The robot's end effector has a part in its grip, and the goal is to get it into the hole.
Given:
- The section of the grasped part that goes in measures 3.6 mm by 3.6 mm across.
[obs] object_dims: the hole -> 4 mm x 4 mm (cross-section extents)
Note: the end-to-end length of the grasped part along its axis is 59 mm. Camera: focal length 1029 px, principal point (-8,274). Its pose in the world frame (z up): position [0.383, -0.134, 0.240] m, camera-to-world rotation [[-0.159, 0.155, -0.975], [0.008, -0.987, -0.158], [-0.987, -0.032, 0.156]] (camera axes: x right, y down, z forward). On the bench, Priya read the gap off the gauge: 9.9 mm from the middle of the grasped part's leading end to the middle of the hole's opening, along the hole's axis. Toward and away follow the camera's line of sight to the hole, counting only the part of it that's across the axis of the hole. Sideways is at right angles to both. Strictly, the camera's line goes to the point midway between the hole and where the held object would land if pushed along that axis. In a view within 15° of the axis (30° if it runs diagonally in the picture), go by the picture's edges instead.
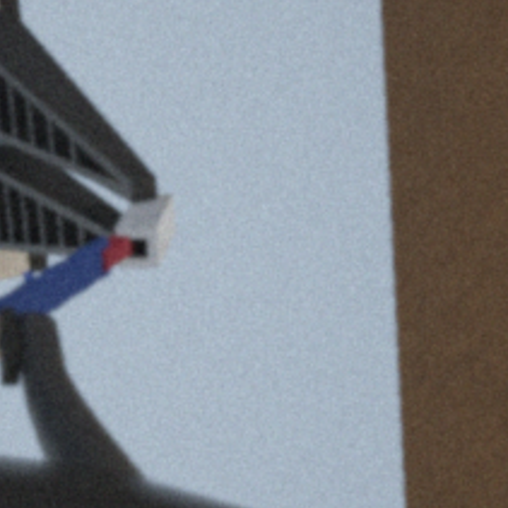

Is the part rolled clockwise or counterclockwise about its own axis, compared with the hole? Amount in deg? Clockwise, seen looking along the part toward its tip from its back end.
Hard to tell from this view: somewhere between 27° clockwise and 3° counterclockwise. I'd look again from closer, or from another side.
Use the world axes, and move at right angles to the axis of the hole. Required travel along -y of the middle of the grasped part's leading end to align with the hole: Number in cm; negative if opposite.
+0.4
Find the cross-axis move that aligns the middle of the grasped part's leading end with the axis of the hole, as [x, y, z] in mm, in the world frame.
[-0.6, -3.7, -1.1]
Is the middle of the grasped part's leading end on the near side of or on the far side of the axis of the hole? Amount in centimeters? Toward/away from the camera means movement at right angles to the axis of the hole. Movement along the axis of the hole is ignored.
near side, 0.3 cm
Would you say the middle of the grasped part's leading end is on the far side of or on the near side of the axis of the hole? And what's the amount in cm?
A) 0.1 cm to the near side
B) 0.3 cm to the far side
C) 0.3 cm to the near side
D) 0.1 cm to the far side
C
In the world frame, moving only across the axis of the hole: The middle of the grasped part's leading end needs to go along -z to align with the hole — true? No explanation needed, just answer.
yes
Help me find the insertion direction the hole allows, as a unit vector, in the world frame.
[-0.97, 0.19, -0.13]
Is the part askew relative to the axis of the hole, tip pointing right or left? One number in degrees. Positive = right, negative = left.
+17
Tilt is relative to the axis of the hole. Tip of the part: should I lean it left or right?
Left.
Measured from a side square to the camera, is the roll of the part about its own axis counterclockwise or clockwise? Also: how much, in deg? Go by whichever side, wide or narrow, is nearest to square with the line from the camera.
Unclear from this view: somewhere between 50° clockwise and 20° clockwise. A closer look or another angle would help.
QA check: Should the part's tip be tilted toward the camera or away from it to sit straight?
The tip should be tilted 11° away from the camera.
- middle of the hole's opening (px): (137,248)
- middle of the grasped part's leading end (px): (122,245)
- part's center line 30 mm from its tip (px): (22,307)
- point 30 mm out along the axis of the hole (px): (106,309)
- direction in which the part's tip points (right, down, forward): [0.59, -0.33, 0.74]
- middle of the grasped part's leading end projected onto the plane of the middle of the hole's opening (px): (131,228)
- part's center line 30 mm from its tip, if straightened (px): (86,309)
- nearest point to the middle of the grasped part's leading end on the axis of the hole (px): (128,266)
